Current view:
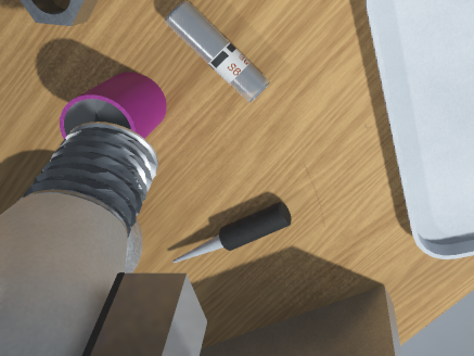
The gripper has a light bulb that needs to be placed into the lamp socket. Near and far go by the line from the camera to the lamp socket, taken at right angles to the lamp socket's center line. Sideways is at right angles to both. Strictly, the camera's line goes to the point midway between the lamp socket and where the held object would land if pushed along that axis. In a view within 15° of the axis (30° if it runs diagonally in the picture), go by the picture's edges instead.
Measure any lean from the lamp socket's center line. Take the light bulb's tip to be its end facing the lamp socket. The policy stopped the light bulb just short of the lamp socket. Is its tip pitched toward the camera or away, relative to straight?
Its tip is pitched toward the camera.

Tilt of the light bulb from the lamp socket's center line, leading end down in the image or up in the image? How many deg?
Up, 15°

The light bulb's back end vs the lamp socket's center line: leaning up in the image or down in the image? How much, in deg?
Down, 15°

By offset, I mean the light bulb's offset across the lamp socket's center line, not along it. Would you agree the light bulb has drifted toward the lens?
Yes

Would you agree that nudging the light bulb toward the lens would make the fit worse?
Yes
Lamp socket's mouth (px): (98, 130)
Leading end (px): (114, 153)
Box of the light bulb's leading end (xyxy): [70, 122, 156, 180]
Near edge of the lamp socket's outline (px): (121, 111)
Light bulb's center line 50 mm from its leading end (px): (16, 326)
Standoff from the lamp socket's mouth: 0.0569 m
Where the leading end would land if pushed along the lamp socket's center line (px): (178, 94)
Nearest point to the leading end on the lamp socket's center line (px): (3, 201)
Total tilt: 20°
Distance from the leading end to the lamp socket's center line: 0.0385 m
